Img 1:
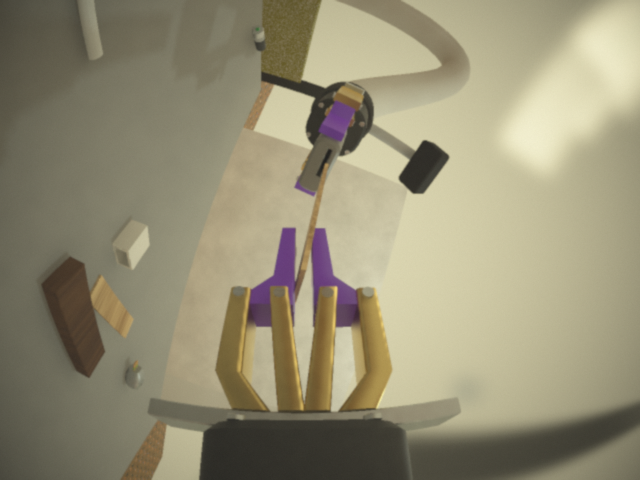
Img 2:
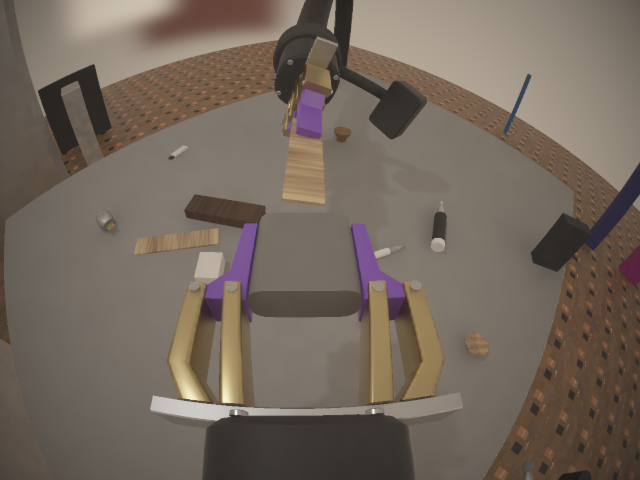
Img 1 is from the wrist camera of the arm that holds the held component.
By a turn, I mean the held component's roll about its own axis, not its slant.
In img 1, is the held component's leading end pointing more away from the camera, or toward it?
away

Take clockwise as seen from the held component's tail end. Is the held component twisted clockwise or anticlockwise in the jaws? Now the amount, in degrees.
12.0° clockwise
